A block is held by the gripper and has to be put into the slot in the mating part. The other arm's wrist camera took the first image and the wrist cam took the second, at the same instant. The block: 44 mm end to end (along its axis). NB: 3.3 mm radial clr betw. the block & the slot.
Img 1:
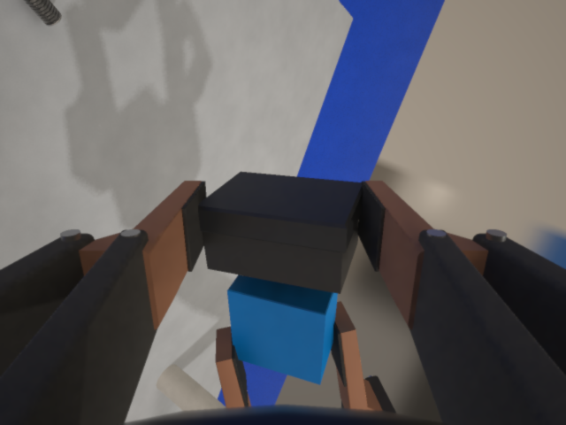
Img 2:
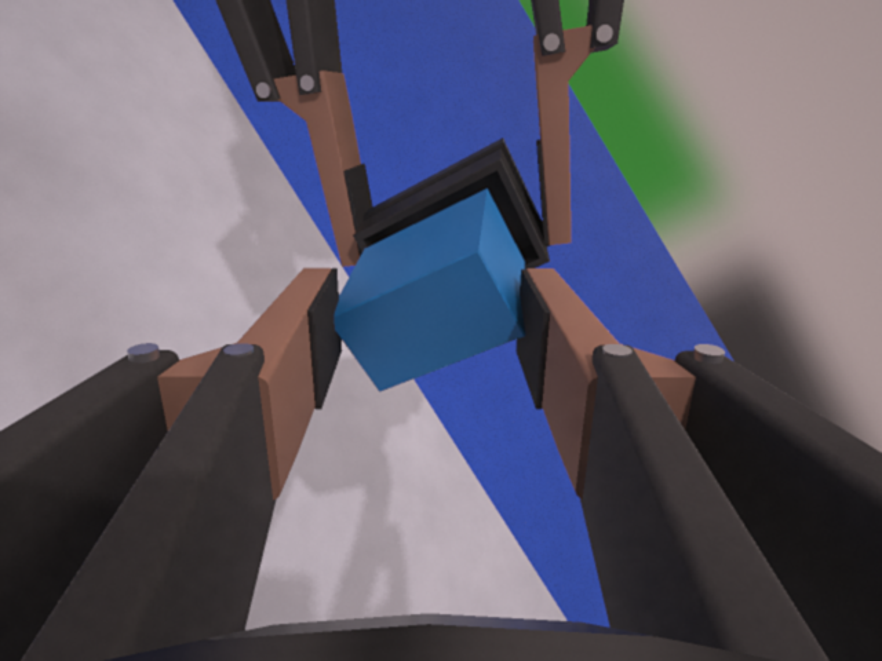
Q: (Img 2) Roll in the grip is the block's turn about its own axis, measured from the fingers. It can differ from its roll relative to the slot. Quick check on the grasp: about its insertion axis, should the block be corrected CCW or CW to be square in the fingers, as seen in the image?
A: CW
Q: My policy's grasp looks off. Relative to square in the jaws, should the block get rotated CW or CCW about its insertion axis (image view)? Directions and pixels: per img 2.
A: CW
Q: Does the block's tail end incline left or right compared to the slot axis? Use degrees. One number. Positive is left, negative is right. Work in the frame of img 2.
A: 0
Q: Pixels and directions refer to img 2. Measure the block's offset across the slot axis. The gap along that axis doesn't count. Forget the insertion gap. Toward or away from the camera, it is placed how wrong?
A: Too much toward the camera
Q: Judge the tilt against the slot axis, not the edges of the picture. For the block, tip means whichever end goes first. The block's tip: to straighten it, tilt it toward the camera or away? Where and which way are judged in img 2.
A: Away, by 5°.
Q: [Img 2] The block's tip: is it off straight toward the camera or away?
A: Toward, by 5°.
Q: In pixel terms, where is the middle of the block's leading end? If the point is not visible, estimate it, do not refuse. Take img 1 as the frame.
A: (284, 282)
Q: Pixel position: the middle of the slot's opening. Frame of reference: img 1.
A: (286, 256)
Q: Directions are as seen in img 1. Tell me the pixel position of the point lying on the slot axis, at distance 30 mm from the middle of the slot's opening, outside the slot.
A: (288, 311)
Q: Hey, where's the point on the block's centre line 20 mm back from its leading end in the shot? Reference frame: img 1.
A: (284, 315)
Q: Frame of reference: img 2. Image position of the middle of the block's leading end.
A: (443, 254)
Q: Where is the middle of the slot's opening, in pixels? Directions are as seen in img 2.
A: (450, 248)
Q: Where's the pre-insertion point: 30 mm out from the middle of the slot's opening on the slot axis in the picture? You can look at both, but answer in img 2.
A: (442, 283)
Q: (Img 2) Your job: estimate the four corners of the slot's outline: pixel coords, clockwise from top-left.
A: (362, 239), (497, 170), (539, 258), (410, 317)
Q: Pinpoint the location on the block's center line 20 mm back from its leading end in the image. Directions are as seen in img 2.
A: (436, 283)
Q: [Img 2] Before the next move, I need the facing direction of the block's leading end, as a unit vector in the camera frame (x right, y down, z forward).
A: [0.11, -0.53, 0.84]
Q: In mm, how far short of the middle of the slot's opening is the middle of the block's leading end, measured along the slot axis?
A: 12 mm
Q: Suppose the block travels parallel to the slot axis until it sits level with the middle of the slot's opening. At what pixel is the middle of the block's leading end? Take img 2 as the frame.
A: (446, 242)
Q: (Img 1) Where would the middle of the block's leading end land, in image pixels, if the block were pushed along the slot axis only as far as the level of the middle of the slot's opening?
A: (283, 259)
